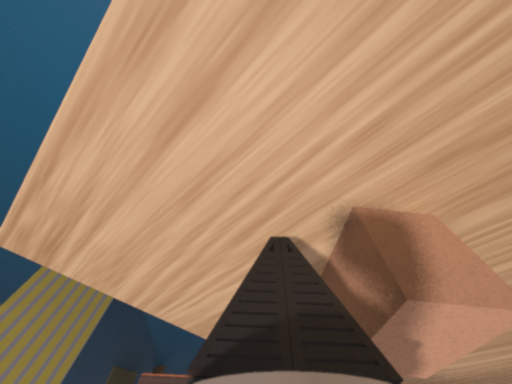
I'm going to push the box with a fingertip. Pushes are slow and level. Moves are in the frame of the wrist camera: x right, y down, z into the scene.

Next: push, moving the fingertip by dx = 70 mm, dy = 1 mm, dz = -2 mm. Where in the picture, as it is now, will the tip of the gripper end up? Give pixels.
[412, 243]

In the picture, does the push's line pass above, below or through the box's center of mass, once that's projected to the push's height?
Above it

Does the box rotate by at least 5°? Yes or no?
Yes

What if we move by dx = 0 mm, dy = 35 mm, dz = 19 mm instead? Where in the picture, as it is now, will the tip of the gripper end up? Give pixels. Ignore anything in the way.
[275, 288]

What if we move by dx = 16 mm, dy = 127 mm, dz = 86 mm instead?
[286, 353]

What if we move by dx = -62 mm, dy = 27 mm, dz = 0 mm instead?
[164, 291]
